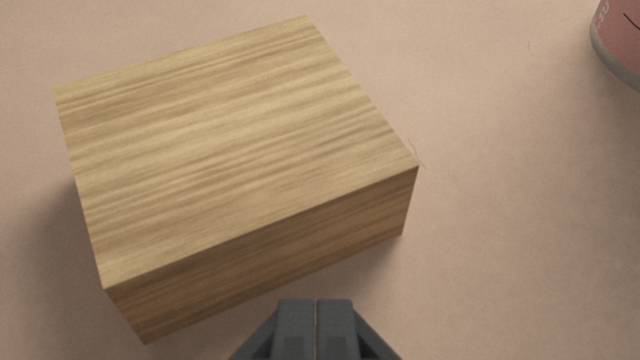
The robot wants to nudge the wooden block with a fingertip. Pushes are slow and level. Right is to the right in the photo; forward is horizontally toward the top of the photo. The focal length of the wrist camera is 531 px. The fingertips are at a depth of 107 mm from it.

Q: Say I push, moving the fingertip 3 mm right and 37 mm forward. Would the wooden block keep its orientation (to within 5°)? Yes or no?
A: No

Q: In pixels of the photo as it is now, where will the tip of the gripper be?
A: (327, 178)

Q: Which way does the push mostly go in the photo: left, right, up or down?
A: up

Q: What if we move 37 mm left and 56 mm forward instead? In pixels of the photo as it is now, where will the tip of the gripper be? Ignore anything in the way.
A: (175, 120)

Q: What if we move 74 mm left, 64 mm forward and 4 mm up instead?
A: (40, 90)

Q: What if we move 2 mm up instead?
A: (315, 322)

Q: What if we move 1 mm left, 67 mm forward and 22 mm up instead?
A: (312, 29)
